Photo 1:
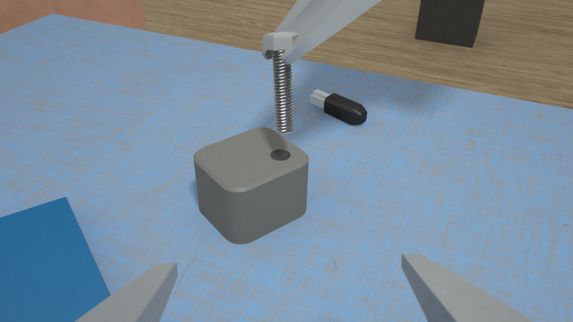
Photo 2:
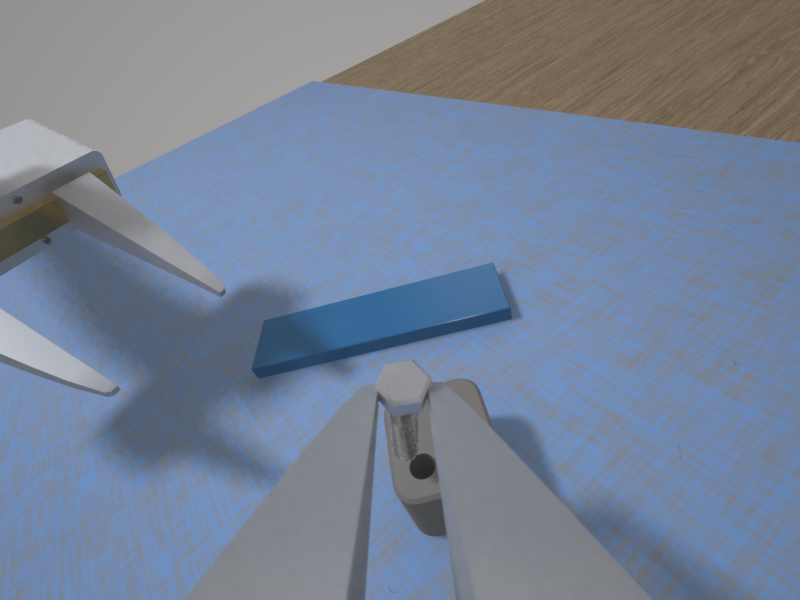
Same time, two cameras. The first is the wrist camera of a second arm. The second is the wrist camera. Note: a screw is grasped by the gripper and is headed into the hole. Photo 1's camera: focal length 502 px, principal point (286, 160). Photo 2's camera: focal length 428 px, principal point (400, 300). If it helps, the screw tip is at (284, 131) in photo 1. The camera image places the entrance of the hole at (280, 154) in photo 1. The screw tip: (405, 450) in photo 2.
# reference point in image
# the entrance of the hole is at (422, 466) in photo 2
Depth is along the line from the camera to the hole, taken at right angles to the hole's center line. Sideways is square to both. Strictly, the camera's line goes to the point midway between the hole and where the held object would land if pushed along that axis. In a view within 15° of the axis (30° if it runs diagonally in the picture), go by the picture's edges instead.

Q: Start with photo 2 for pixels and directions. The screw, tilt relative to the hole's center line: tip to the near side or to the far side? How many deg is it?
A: Far side, 10°

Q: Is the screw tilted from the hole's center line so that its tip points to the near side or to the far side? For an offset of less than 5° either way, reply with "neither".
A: Far side

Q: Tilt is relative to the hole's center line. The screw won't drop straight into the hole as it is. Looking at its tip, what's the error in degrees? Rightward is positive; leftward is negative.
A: -11°
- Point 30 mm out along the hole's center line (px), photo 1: (280, 106)
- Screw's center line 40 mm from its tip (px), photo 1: (281, 53)
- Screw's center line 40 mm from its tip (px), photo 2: (403, 396)
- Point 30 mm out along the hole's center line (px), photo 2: (403, 428)
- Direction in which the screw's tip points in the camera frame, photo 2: [0.02, 0.68, 0.73]
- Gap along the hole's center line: 16.2 mm
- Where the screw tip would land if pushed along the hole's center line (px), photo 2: (415, 469)
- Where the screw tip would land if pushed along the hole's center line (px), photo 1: (284, 157)

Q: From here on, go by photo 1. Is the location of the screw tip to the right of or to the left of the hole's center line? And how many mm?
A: Right, 2.2 mm
